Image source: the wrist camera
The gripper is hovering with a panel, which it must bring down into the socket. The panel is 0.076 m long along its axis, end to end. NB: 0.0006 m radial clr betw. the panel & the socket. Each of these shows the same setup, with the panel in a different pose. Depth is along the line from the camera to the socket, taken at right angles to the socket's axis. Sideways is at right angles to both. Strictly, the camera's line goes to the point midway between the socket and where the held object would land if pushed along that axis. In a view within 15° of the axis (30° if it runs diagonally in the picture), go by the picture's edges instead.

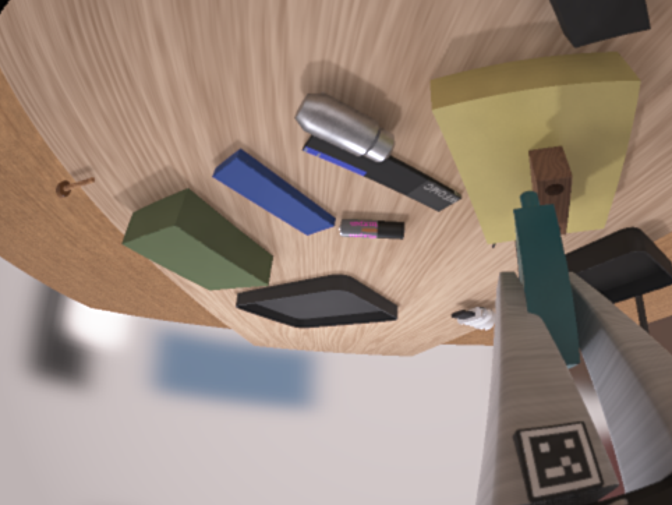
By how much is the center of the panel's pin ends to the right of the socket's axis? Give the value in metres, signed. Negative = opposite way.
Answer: -0.0138
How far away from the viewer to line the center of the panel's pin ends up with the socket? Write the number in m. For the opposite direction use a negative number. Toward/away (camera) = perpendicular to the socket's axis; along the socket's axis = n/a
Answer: 0.0073
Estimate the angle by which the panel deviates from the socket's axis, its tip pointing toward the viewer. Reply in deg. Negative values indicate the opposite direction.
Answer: 0
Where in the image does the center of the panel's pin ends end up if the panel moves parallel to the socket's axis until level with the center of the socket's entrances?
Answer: [527, 209]

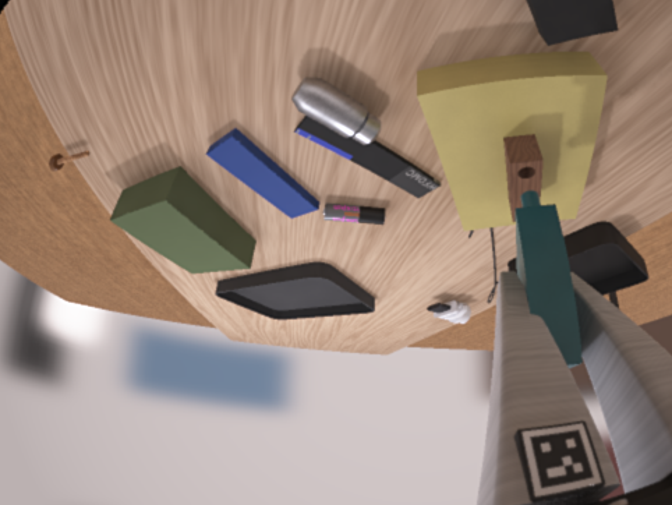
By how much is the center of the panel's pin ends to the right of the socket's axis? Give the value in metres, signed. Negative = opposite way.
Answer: -0.0013
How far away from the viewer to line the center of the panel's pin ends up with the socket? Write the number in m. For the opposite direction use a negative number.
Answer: 0.0115
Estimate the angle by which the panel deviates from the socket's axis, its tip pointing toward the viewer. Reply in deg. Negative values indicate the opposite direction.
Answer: 1
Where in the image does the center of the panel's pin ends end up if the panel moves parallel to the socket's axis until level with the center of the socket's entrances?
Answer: [521, 183]

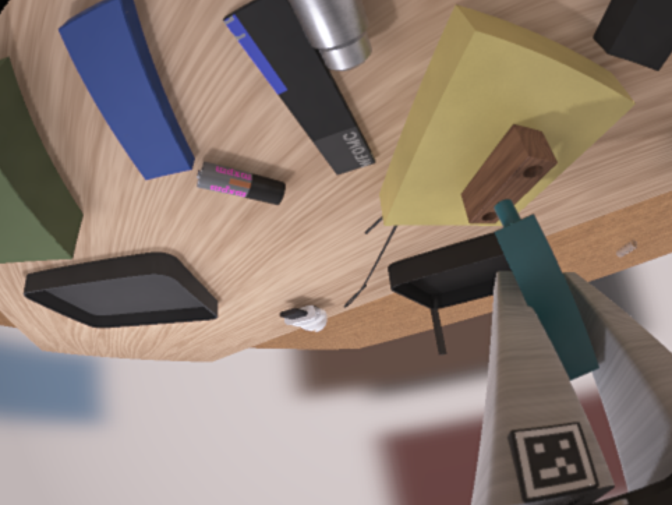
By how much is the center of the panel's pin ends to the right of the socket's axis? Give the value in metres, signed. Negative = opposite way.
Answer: -0.0052
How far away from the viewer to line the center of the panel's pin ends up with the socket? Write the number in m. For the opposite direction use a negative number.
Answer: -0.0027
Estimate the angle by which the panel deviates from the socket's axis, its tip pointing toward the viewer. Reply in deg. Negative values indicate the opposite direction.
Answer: 7
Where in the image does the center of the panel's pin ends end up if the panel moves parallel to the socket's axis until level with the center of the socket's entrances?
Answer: [500, 201]

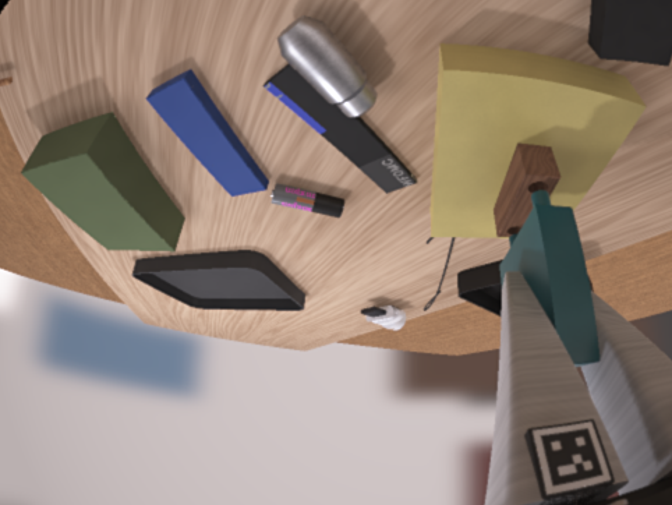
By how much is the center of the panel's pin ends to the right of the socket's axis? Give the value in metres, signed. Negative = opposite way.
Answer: 0.0000
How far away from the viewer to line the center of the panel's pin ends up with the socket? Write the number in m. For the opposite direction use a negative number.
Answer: 0.0000
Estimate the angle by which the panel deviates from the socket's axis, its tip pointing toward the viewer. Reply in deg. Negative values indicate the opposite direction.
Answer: 0
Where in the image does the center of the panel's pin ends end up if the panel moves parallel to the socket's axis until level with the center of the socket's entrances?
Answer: [525, 211]

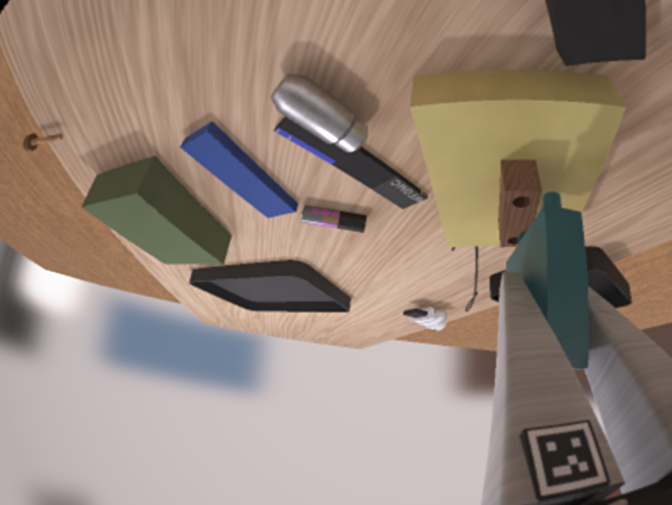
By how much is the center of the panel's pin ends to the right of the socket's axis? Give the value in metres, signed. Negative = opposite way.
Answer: 0.0104
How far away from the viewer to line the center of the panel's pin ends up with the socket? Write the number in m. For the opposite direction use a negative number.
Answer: 0.0064
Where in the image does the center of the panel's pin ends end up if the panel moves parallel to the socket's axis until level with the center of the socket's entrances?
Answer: [537, 215]

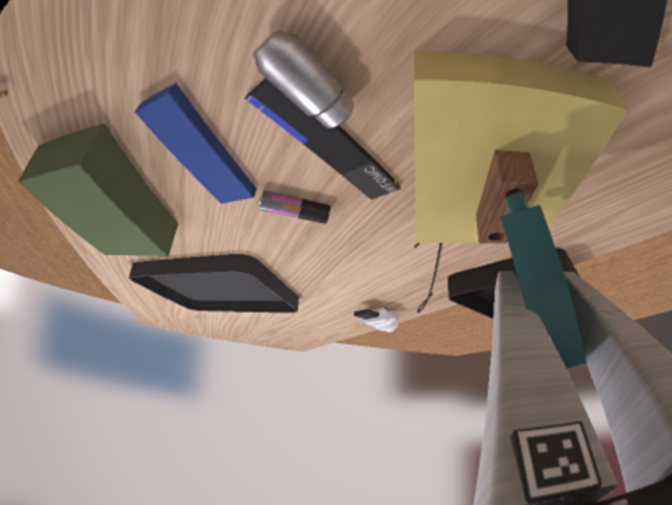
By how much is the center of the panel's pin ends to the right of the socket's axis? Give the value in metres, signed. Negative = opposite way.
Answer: 0.0072
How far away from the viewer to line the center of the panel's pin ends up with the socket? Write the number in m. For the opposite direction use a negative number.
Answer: 0.0008
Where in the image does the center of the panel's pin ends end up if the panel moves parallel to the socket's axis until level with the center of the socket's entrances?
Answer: [518, 215]

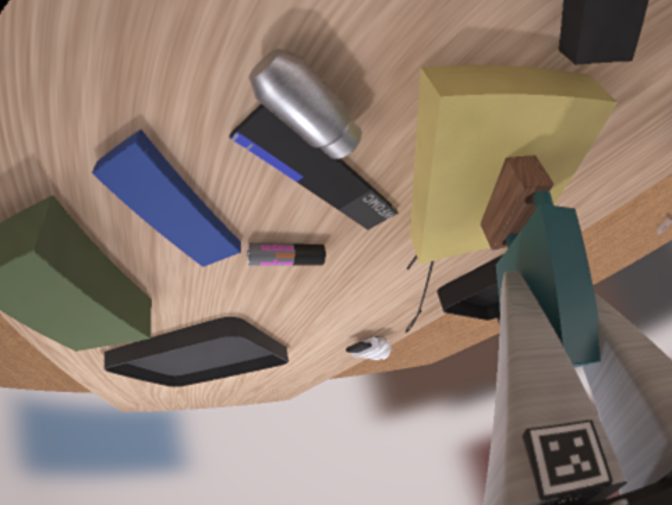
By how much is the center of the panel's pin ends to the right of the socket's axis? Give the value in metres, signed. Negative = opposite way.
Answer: 0.0038
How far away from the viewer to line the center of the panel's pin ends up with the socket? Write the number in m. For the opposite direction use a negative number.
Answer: 0.0055
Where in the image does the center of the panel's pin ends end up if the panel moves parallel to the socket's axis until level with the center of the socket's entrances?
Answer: [524, 214]
